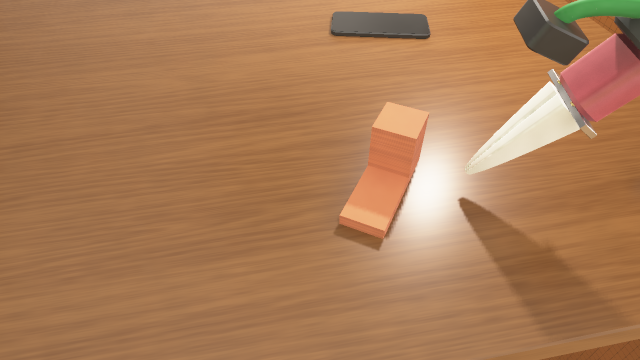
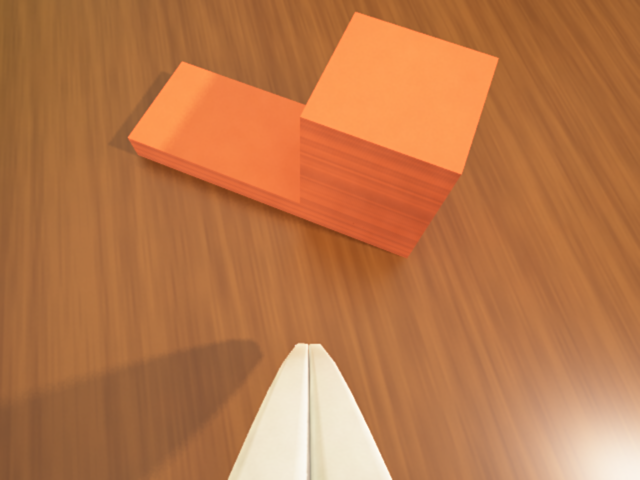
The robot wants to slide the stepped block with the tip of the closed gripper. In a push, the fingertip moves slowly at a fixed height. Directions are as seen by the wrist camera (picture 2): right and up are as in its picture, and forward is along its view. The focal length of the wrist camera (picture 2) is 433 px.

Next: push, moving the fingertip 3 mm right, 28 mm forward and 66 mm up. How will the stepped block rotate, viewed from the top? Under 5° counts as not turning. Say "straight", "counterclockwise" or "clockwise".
clockwise

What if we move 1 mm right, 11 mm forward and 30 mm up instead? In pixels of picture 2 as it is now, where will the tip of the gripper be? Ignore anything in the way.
(312, 256)

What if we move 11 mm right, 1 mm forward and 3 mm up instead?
(342, 340)

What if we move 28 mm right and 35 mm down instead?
(393, 457)

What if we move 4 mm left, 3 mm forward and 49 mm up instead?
(296, 202)
